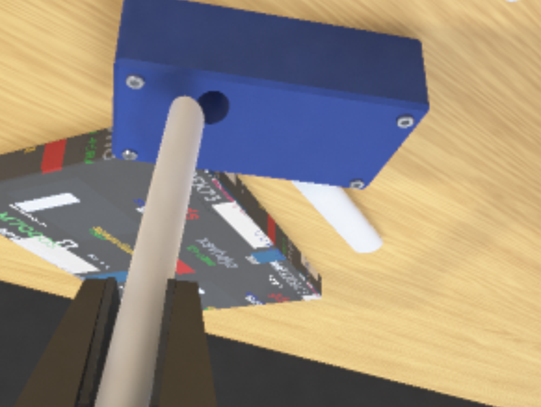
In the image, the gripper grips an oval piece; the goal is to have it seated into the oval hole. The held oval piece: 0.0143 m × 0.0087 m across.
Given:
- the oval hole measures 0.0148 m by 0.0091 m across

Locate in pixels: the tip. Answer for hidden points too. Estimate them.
[187, 116]
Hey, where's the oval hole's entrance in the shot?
[211, 108]
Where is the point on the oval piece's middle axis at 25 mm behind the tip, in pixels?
[170, 190]
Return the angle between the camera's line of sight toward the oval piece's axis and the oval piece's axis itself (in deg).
42
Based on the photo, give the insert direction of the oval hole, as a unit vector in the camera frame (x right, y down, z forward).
[0.04, -0.90, 0.43]
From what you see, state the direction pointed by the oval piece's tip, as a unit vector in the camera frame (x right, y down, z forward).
[0.11, -0.78, 0.62]
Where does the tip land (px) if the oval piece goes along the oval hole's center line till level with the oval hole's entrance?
[189, 92]
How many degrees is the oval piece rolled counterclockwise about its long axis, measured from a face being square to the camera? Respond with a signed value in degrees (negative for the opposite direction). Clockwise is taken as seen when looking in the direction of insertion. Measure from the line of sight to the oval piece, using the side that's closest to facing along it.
12
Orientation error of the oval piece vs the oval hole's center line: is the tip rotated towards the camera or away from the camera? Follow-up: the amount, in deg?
13 degrees away
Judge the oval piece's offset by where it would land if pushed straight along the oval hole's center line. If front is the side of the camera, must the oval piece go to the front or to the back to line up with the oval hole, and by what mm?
To the back, 5.8 mm.
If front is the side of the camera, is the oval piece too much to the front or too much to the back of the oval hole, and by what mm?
Too much to the front, 5.8 mm.
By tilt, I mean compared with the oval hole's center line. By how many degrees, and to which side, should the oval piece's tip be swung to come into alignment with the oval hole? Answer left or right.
5 degrees, left
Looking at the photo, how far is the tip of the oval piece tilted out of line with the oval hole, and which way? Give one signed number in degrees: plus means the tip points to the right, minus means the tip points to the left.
5°
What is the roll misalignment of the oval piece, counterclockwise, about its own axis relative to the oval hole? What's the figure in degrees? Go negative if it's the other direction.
11
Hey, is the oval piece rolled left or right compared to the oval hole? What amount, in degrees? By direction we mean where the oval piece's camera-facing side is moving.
11 degrees left
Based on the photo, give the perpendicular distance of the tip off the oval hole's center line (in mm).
8.4
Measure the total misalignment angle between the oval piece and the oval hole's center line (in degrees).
14
